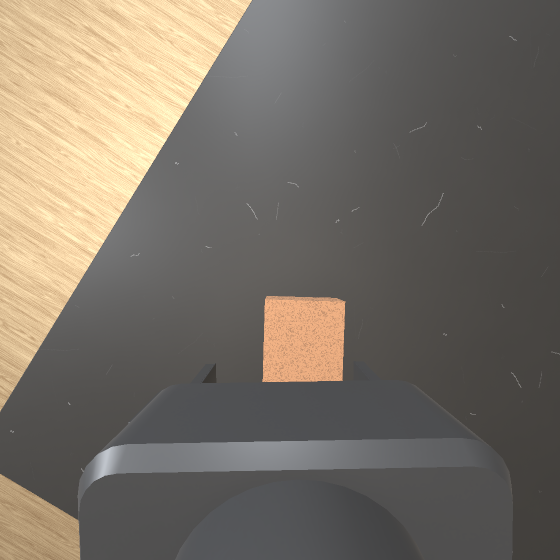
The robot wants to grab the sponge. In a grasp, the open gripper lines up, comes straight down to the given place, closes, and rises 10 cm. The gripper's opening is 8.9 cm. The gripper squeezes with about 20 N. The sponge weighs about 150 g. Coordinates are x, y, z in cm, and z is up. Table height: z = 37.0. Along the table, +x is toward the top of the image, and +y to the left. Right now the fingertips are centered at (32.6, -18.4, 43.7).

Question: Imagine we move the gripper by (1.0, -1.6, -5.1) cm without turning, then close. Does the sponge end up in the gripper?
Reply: Yes.

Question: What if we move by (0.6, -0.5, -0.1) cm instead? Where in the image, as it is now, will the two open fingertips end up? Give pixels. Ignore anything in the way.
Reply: (224, 365) and (360, 363)

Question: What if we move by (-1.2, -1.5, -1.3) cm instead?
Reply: (242, 382) and (368, 380)

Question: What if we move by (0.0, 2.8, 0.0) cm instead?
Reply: (173, 374) and (310, 372)

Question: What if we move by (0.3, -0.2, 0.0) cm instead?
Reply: (219, 369) and (356, 367)

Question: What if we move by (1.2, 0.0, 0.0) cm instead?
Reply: (216, 355) and (353, 353)

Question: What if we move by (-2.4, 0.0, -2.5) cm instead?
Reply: (226, 390) and (342, 388)

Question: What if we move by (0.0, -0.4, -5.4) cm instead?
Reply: (238, 346) and (337, 345)
